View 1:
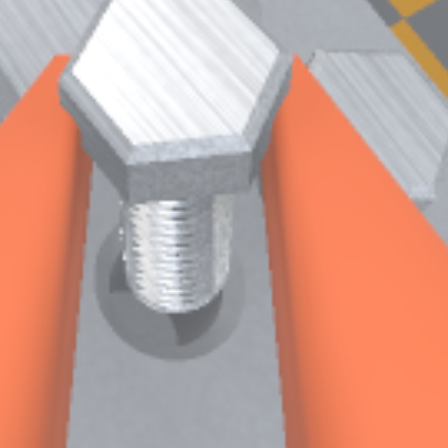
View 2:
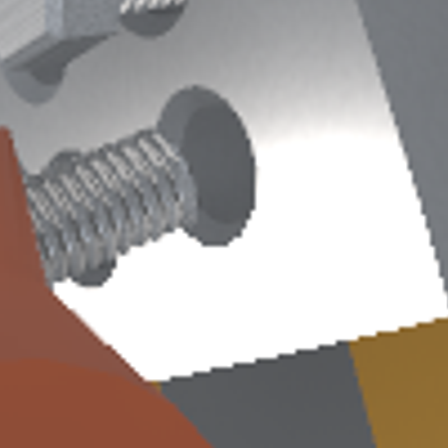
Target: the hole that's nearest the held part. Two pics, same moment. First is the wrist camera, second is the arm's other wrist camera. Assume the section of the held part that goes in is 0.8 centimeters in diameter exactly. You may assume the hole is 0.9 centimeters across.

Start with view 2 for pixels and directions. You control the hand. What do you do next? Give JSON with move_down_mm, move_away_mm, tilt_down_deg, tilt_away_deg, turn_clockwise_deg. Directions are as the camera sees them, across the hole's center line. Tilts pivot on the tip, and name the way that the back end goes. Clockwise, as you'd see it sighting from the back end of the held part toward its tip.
{"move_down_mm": -0.1, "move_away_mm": -0.4, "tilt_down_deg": -10, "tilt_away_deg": -12, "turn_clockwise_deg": 0}
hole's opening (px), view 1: [170, 281]
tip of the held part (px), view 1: [176, 265]
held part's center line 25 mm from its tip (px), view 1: [176, 80]
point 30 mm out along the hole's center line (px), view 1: [295, 108]
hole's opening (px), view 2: [203, 167]
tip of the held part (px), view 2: [170, 176]
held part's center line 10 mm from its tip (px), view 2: [48, 227]
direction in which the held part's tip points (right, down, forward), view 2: [0.90, -0.31, 0.31]
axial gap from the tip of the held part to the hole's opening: 2.8 mm
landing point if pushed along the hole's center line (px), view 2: [200, 169]
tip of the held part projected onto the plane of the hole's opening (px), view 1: [167, 278]
